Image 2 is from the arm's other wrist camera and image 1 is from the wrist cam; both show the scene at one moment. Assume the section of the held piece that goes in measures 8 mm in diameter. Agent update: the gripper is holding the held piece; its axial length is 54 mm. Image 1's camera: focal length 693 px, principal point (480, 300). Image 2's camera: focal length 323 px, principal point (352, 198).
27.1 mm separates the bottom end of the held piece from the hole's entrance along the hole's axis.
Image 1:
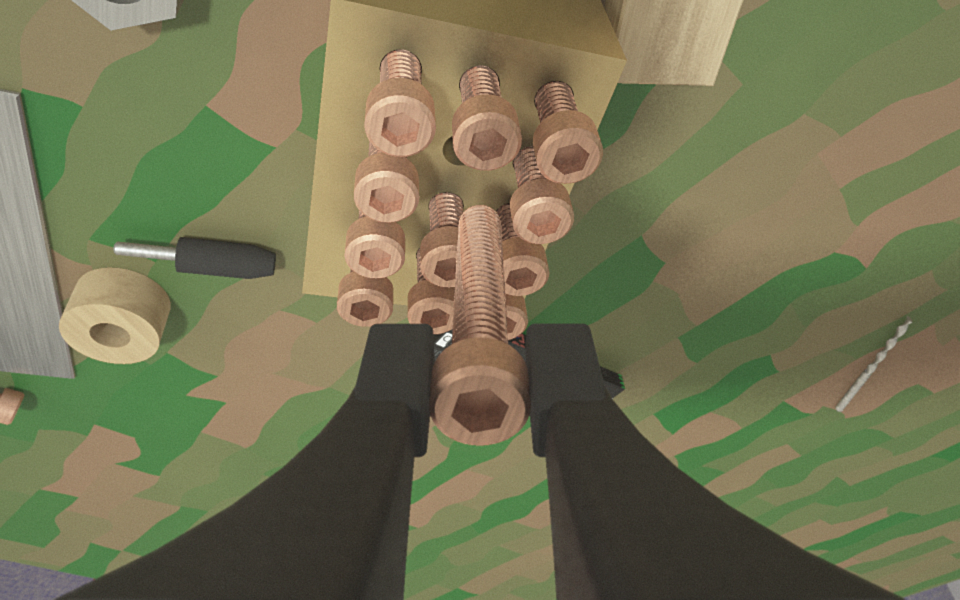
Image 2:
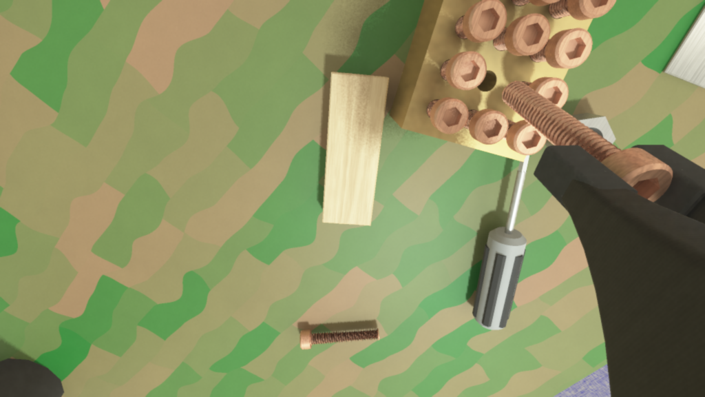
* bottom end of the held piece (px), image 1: (479, 223)
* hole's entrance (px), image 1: (461, 149)
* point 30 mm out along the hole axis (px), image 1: (470, 243)
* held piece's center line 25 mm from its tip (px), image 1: (479, 290)
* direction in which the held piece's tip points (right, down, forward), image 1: [0.00, -0.51, 0.86]
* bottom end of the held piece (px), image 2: (513, 92)
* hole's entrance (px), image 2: (486, 81)
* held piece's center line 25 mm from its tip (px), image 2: (557, 126)
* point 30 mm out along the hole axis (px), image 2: (525, 85)
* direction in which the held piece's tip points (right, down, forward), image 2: [-0.09, -0.62, 0.78]
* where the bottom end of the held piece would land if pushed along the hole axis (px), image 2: (480, 87)
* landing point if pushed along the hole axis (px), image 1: (470, 140)

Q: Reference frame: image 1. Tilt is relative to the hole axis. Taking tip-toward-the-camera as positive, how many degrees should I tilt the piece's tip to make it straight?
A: 16 degrees

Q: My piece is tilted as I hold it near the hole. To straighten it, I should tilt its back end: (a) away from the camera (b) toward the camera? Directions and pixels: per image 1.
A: a

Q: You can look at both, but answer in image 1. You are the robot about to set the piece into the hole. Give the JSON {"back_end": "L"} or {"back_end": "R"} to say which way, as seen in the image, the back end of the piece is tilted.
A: {"back_end": "L"}

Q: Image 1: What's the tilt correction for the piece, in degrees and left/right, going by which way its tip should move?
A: 3° left

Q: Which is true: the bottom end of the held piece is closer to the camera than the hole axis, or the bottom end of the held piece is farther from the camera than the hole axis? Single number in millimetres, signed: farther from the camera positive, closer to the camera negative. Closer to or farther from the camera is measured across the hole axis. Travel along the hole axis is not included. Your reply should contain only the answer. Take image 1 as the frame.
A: -2.2

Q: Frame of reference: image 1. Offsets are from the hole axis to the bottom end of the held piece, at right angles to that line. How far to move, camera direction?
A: 2.2 mm away from the camera.

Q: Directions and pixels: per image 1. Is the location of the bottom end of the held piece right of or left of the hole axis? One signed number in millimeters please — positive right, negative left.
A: 2.2

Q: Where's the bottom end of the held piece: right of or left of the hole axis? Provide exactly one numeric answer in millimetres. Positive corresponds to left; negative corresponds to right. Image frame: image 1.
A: -2.2

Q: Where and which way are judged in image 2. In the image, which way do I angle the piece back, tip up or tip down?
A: Tip down
